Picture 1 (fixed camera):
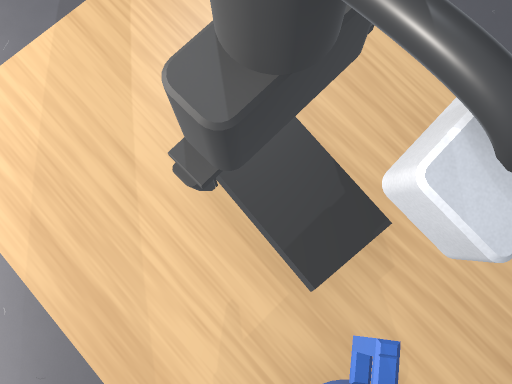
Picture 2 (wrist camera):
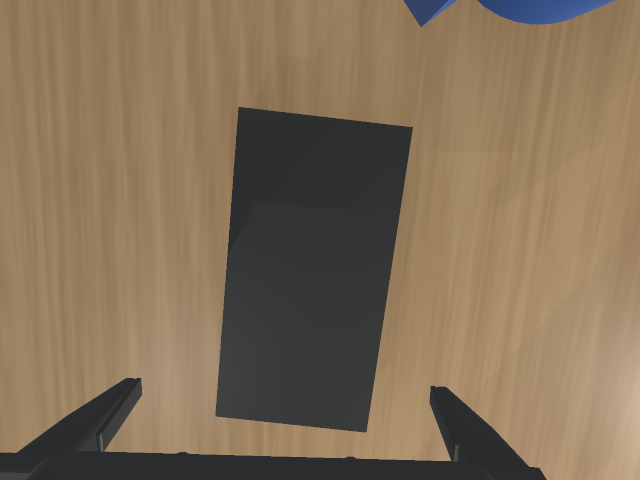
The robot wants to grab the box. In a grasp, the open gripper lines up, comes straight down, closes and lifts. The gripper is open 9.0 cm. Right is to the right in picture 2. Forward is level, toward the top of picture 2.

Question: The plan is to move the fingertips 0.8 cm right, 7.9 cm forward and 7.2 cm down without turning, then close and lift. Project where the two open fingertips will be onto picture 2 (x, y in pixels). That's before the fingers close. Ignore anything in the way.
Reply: [207, 124] and [424, 130]

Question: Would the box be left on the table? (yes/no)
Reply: no

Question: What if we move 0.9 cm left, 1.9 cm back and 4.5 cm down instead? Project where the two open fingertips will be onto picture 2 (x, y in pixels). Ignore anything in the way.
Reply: [161, 371] and [381, 377]

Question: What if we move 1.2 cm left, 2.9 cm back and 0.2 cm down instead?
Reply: [116, 461] and [388, 469]

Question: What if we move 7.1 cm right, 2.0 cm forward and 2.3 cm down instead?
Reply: [365, 300] and [624, 307]

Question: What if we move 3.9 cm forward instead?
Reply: [131, 266] and [436, 274]

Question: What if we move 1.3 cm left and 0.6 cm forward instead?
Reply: [97, 367] and [387, 375]

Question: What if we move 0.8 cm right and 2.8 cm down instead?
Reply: [190, 347] and [435, 354]

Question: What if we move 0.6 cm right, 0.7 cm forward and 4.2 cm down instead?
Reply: [193, 315] and [423, 321]
